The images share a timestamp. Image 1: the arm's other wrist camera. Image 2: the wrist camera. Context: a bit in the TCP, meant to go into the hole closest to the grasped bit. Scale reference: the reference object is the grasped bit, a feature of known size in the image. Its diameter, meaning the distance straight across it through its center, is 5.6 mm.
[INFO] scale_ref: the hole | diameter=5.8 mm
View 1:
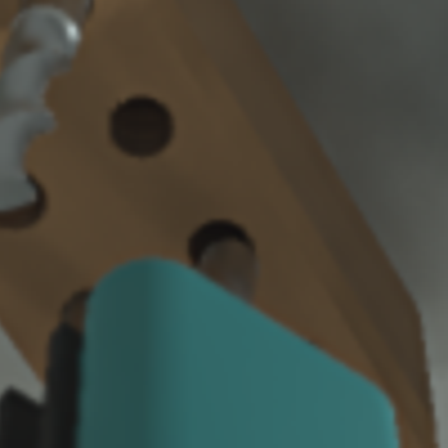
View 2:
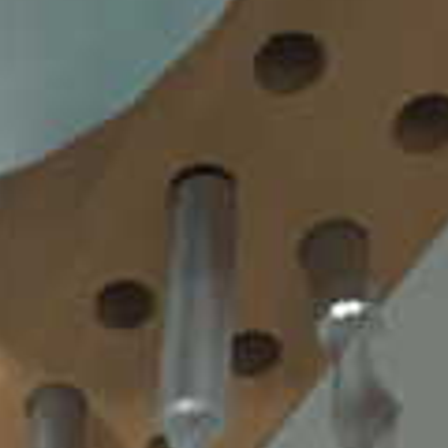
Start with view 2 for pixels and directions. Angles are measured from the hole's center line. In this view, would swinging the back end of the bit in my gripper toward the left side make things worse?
Yes

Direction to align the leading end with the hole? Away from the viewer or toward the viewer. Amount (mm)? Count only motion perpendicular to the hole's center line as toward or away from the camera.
away, 1.2 mm

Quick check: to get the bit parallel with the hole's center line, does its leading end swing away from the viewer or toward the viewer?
away

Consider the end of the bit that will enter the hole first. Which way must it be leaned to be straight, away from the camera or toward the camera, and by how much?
Away from the camera, 6°
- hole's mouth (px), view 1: (219, 251)
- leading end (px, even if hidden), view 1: (229, 267)
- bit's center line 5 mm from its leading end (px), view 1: (225, 282)
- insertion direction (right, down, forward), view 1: [0.05, -0.50, 0.86]
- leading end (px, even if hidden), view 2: (205, 195)
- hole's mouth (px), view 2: (201, 194)
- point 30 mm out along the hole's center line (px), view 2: (228, 415)
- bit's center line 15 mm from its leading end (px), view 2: (198, 318)
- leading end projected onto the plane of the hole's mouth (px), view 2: (204, 182)
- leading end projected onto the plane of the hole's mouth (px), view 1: (230, 258)
